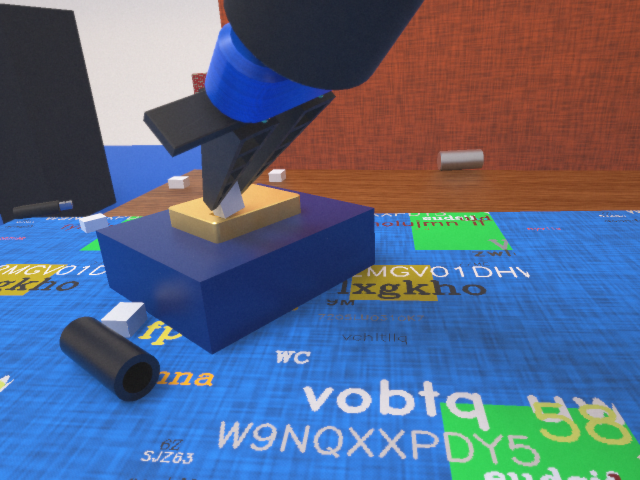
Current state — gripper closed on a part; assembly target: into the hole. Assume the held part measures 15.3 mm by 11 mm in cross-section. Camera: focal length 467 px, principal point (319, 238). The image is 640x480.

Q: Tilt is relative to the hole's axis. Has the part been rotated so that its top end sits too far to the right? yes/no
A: no

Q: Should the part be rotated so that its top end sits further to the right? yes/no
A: yes

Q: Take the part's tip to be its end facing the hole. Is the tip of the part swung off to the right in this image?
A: Yes.

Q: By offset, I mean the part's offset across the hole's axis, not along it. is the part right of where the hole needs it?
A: yes

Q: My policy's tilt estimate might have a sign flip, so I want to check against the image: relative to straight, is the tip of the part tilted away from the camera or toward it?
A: The tip is tilted away from the camera.

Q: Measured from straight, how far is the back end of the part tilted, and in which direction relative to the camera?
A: 6.3°, toward the camera

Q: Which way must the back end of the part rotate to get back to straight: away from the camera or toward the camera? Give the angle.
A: Away from the camera, 6.3°

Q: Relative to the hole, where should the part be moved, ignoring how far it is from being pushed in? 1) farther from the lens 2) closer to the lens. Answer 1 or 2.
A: 1

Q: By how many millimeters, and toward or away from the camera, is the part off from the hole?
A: 4.2 mm toward the camera.
